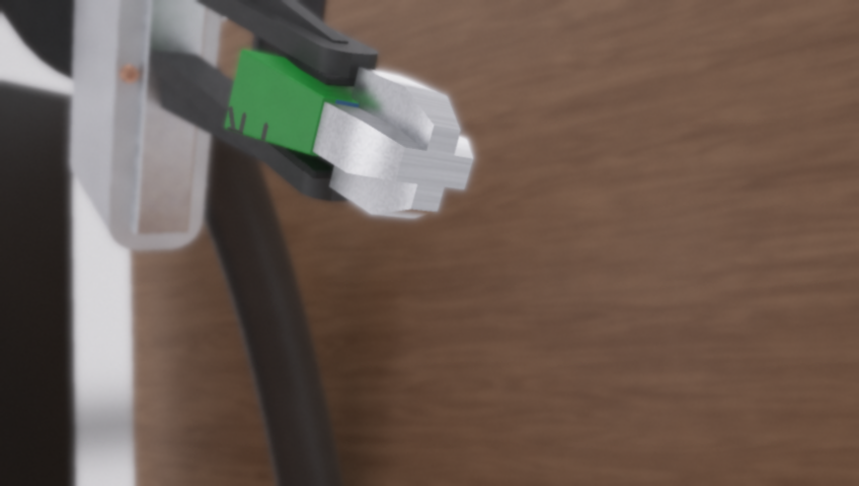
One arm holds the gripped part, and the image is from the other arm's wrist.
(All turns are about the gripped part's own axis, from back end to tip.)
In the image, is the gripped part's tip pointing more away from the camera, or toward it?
Toward
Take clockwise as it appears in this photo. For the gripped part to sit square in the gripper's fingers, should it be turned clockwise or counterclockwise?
Counterclockwise
